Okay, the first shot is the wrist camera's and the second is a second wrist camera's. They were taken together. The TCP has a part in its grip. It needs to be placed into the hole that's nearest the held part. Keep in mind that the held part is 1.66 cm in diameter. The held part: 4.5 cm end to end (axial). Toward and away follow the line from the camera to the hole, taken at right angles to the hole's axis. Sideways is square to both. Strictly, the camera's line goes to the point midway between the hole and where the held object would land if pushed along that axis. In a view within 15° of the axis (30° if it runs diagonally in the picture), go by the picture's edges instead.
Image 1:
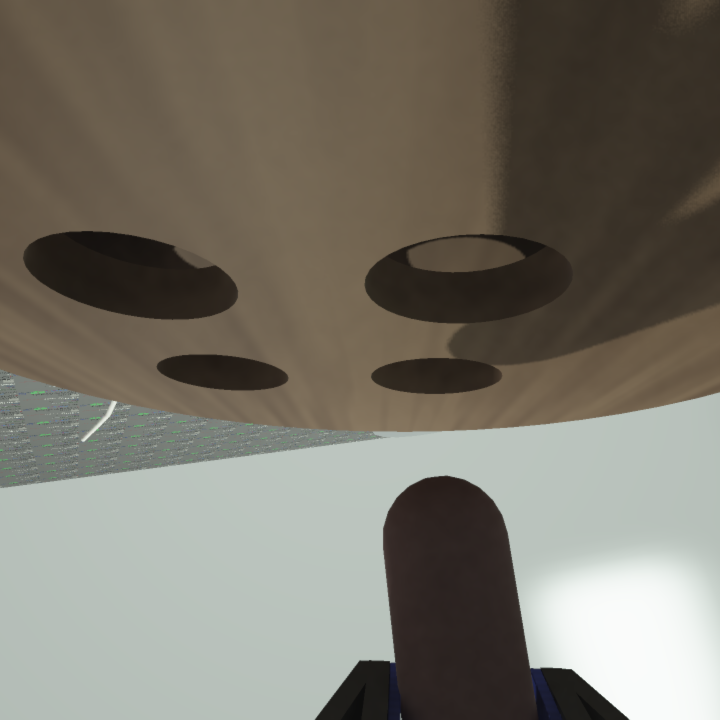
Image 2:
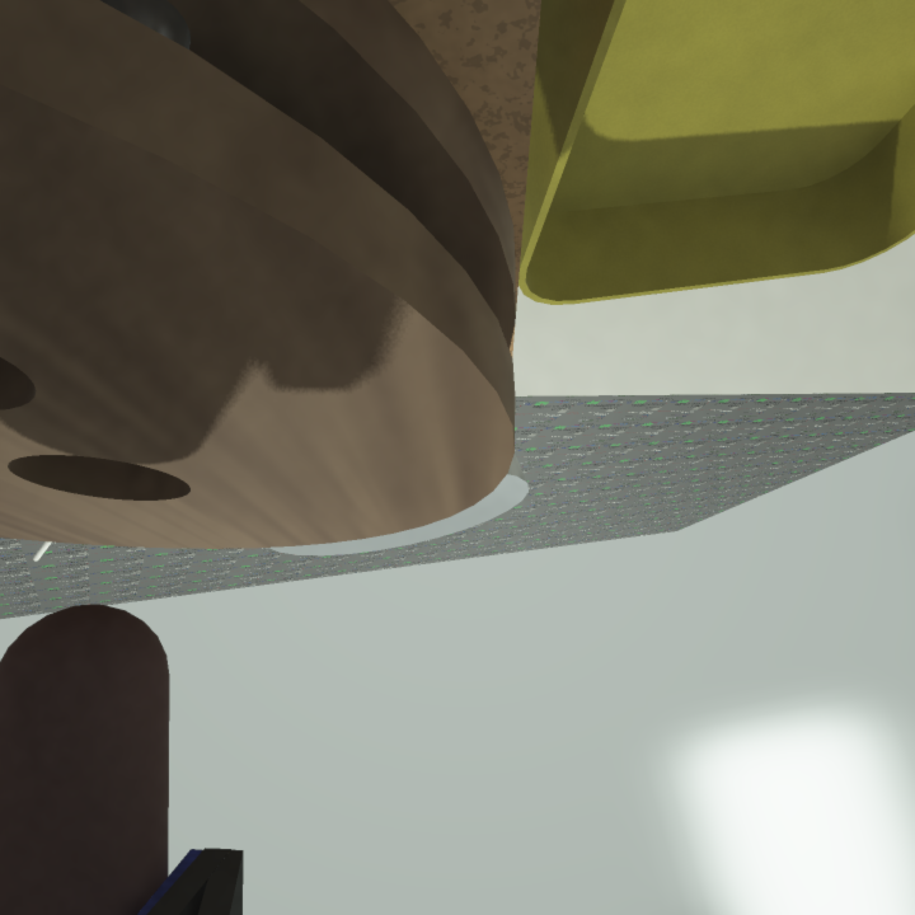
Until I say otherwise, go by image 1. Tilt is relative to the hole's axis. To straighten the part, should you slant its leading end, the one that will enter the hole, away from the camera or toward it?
away
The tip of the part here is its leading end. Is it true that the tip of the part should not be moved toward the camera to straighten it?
Yes
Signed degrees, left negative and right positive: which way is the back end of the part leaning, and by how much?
+7°
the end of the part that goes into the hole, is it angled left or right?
left
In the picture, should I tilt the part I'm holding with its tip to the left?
No
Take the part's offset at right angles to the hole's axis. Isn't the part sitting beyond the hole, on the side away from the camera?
Yes
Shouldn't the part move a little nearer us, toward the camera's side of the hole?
Yes
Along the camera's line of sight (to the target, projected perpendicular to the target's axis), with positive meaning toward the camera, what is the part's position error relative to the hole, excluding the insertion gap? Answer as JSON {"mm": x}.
{"mm": -1.4}
